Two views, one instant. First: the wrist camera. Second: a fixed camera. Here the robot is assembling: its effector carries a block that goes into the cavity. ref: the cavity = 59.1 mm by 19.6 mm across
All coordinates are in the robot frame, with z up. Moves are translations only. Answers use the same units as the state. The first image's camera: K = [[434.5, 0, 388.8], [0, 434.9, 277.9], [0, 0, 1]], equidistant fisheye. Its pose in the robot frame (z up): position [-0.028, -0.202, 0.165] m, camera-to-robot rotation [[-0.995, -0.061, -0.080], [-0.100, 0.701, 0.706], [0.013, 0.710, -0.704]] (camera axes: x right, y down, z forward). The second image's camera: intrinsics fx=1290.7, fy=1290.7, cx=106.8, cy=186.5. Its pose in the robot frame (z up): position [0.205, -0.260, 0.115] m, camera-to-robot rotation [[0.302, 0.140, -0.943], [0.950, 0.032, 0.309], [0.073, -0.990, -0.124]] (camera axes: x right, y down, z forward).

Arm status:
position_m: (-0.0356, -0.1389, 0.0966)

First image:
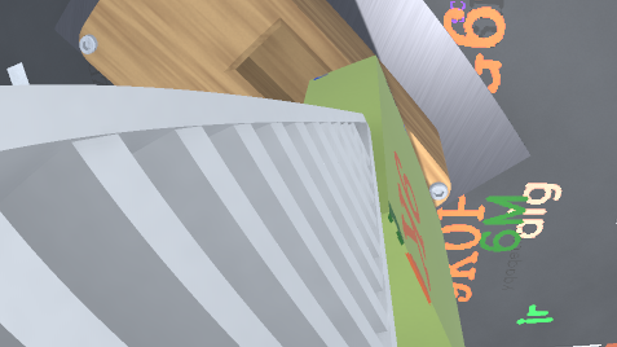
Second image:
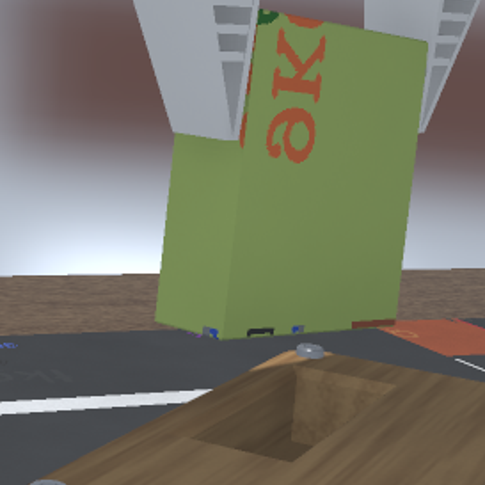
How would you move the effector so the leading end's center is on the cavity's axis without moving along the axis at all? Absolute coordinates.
(-0.0178, -0.1436, 0.0966)
